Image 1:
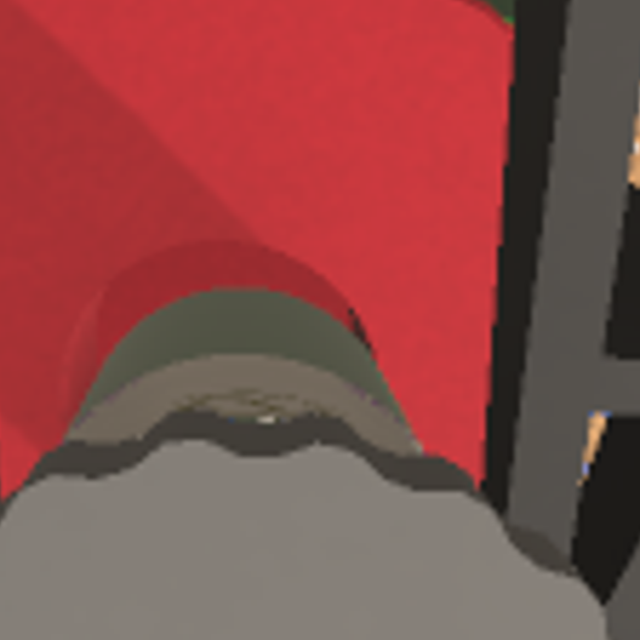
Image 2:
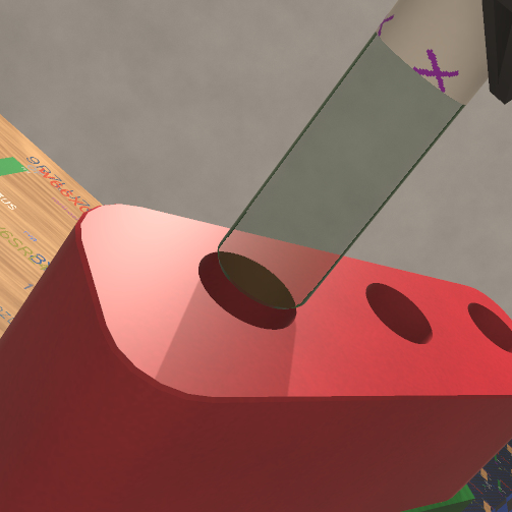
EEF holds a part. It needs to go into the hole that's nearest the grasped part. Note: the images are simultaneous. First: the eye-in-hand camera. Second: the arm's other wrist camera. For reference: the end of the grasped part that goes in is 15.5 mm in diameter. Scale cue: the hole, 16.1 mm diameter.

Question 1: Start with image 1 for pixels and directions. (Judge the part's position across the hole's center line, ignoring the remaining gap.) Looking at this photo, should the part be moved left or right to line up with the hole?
It should be moved left.

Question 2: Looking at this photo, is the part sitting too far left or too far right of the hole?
It's sitting too far right.

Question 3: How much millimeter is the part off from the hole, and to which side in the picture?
1.1 mm to the right

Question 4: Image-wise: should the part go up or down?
Up

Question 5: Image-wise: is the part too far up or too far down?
Too far down

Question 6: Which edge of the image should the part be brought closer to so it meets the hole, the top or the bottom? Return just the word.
top
